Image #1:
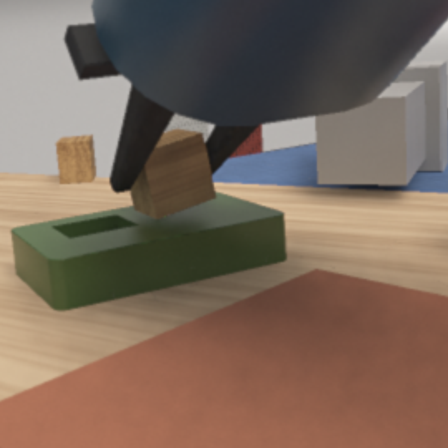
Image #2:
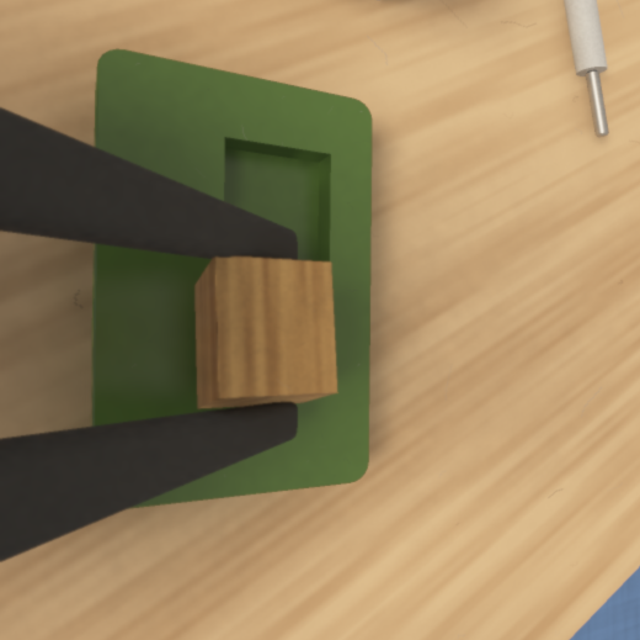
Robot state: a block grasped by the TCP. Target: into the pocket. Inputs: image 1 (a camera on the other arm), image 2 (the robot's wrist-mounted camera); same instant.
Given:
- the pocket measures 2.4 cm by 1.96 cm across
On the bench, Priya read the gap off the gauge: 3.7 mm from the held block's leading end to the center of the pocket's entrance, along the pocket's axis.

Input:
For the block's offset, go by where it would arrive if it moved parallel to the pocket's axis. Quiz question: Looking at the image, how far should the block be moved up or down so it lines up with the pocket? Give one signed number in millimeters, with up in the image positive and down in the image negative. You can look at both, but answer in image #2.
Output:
+27.1 mm
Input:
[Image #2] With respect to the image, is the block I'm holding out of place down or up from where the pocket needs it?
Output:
down
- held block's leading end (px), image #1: [174, 204]
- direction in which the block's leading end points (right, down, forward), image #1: [0.24, 0.94, 0.25]
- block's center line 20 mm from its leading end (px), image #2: [275, 328]
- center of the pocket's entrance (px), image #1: [94, 225]
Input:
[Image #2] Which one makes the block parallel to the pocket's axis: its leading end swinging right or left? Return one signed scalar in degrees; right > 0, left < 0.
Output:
0
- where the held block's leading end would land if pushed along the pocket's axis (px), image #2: [246, 345]
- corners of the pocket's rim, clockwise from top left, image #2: [224, 136], [330, 154], [329, 271], [223, 264]
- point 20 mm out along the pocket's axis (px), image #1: [88, 166]
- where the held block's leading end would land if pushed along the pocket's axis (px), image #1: [175, 214]
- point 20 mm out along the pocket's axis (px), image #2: [306, 189]
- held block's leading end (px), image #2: [250, 345]
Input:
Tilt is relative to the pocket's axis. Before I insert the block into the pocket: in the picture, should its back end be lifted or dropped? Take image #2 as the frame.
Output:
Dropped
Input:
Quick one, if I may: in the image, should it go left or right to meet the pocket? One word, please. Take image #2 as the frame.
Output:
right
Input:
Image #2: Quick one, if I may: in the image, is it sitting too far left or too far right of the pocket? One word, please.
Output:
left
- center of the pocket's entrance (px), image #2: [279, 207]
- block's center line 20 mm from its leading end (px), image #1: [161, 147]
